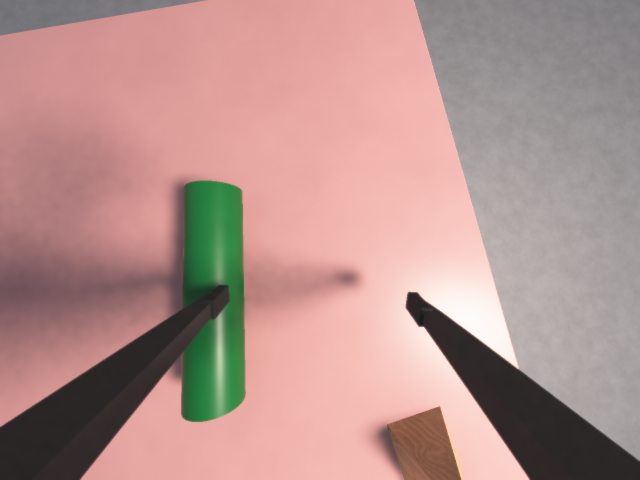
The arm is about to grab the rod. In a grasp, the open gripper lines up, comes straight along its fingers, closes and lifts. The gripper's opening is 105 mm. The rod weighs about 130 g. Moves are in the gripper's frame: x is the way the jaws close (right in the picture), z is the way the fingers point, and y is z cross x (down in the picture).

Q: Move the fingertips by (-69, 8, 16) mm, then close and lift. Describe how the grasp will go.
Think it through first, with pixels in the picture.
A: Open fingertips: (137, 288) and (293, 294)
Their height above the table: 18 mm
Way in: clear.
The fingers overlap it by 21 mm from their tips.
Width at the pads: 37 mm
Once gripped, the pads press on it about 5° from head-on.
Weight: about 130 g
Center of mass: (215, 290)
The pads can hold that.
Answer: It's held firmly, and lifts cleanly.

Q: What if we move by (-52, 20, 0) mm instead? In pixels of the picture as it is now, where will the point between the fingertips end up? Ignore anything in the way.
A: (232, 323)

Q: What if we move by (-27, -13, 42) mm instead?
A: (284, 252)

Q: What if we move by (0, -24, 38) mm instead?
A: (319, 241)

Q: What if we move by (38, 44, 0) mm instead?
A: (374, 360)

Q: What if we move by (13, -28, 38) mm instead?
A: (337, 236)
